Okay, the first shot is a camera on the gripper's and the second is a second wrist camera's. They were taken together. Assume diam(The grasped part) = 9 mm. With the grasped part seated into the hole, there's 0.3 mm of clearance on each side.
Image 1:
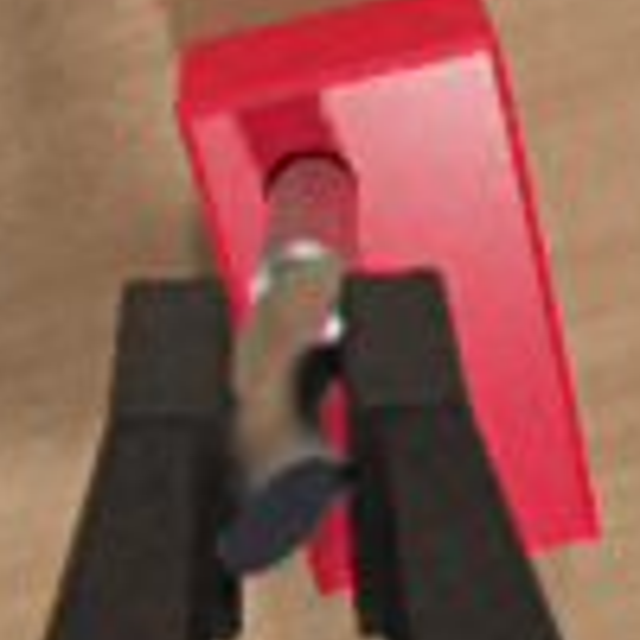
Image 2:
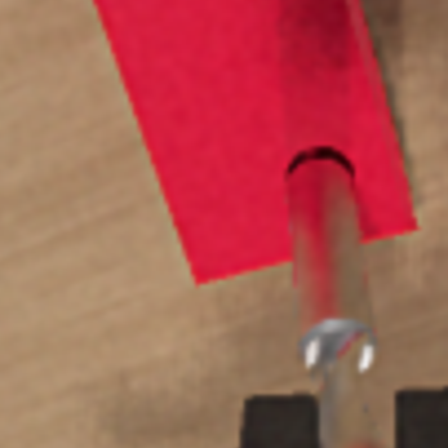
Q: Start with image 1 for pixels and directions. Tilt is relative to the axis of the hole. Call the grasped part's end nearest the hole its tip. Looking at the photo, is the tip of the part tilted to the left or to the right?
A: To the right.
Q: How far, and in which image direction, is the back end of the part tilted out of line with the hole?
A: 2° to the left
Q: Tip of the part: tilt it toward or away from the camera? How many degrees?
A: Toward, 9°
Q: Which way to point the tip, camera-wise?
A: Toward the camera.
